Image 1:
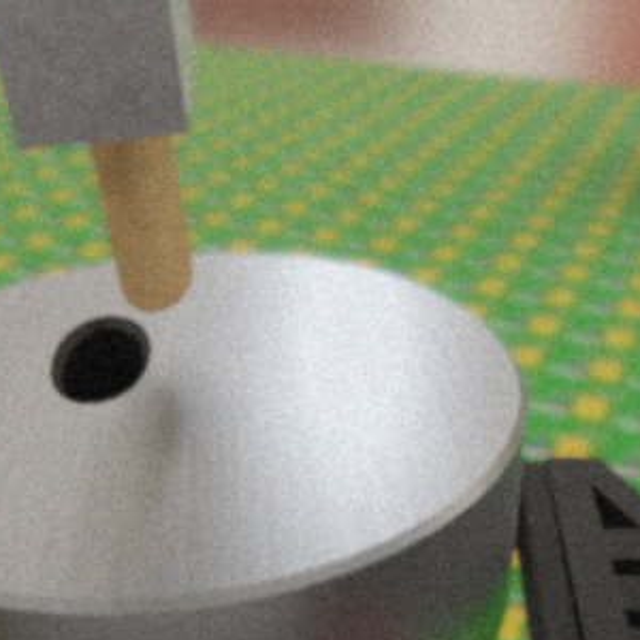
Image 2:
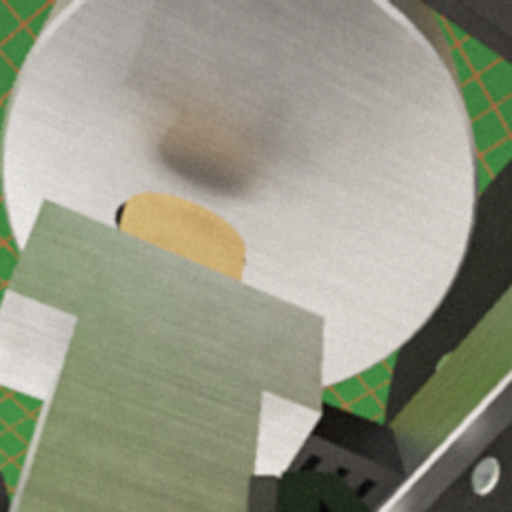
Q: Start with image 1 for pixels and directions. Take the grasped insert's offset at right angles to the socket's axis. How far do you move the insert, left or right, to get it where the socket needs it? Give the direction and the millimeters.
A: 4.7 mm left
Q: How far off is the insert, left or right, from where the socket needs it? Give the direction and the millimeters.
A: 4.7 mm right
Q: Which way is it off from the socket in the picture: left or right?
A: Right
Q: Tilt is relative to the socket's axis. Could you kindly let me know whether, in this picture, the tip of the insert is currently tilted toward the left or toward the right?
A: The tip is tilted toward the right.
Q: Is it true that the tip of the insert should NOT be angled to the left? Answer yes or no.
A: no
